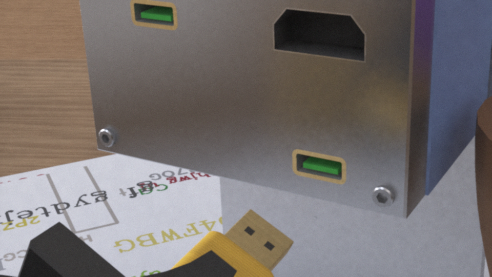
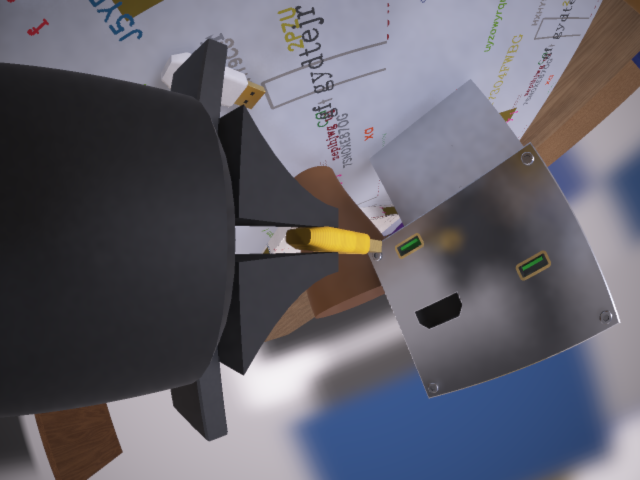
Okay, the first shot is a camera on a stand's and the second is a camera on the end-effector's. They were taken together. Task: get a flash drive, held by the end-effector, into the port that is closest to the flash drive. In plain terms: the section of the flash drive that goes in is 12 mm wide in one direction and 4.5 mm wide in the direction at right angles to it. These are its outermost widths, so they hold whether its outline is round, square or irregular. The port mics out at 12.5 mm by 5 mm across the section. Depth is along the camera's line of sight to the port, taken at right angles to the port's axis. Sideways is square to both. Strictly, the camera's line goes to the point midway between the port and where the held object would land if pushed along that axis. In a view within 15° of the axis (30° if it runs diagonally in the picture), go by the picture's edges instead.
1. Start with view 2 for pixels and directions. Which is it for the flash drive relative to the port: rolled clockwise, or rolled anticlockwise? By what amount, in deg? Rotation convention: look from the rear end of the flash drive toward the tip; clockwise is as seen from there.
Clockwise, 28.7°

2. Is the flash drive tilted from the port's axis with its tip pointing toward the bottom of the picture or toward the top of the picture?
Down

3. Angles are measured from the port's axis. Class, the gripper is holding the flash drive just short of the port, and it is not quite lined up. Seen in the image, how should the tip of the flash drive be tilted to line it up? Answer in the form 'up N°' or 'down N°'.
up 5.4°

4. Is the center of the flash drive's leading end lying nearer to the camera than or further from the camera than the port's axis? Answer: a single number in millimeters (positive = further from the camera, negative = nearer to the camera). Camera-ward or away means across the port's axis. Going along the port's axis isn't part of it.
+3.1

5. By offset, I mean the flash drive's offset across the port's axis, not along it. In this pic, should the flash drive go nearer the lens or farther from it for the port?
Nearer

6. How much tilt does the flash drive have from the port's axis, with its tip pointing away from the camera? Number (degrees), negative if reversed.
-1.1

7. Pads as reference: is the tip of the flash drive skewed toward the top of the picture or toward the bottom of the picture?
Down
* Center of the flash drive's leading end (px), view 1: [269, 230]
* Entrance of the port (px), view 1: [318, 166]
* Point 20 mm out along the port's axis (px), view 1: [281, 200]
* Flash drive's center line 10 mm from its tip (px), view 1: [245, 255]
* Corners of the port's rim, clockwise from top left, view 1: [296, 153], [341, 162], [341, 180], [296, 170]
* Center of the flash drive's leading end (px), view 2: [369, 246]
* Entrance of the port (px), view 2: [409, 246]
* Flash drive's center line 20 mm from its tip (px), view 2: [336, 242]
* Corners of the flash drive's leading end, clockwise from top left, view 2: [357, 240], [382, 240], [381, 252], [356, 251]
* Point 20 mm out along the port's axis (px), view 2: [388, 246]
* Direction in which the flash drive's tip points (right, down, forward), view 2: [0.68, 0.09, 0.73]
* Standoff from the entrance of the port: 30.7 mm
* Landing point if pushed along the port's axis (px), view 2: [403, 245]
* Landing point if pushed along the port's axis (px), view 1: [328, 174]
